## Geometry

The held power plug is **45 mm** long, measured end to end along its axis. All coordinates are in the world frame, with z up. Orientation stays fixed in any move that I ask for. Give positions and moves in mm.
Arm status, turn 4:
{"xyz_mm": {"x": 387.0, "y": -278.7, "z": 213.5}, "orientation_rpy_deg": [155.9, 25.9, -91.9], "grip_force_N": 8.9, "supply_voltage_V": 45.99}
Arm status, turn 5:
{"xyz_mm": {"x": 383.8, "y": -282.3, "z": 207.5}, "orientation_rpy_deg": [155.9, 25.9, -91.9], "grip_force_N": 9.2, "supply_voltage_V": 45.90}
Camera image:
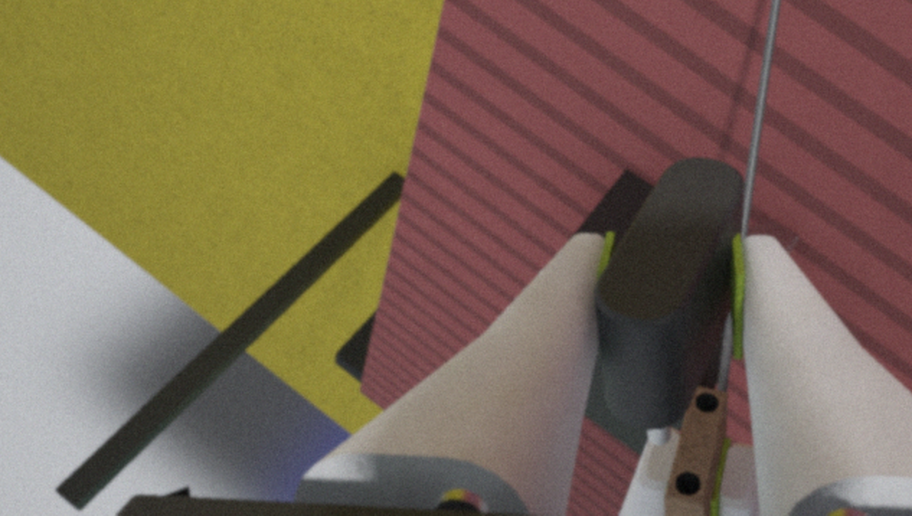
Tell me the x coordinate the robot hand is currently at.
383.8
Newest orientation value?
[155.9, 25.9, -91.9]
